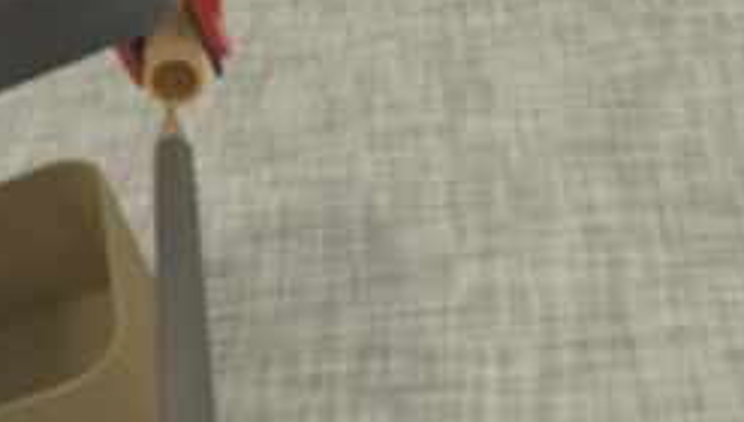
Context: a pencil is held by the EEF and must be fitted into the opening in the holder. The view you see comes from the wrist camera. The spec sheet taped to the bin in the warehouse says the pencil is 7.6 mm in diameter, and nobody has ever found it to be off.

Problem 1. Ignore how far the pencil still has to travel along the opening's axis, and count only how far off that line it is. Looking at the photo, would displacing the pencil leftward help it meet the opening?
No

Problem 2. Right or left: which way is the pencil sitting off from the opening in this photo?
left

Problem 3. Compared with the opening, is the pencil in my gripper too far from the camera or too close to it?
It's too far from the camera.

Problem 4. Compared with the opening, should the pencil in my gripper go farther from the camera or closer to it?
It should go closer to the camera.
